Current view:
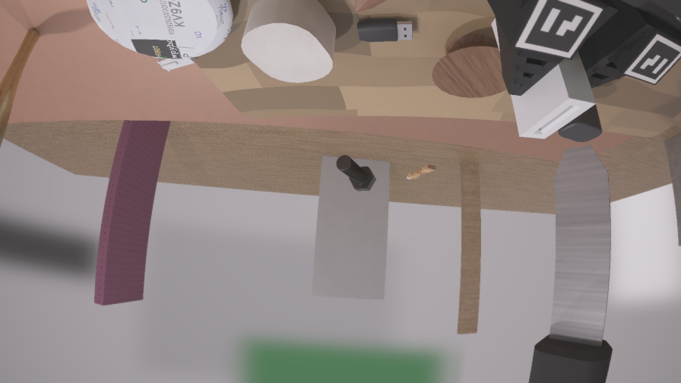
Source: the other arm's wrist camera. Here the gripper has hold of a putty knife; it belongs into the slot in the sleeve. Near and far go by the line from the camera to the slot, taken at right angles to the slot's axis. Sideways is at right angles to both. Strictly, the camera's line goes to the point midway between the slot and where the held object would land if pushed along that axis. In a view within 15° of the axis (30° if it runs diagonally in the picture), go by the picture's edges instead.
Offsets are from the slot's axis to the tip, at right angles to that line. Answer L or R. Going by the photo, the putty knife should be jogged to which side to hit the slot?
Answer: L
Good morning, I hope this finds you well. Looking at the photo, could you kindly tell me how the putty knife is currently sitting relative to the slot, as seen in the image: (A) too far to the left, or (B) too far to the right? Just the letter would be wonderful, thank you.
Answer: B
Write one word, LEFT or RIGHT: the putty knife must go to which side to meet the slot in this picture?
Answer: LEFT
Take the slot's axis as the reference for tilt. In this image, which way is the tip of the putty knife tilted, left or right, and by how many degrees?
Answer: Right, 5 degrees
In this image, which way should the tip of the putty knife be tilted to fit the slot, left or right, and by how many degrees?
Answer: Left, 5 degrees
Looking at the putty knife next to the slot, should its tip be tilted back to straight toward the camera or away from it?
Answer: Its tip should be tilted back away from the camera.
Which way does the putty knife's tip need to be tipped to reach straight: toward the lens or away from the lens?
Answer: Away from the lens, by 5°.
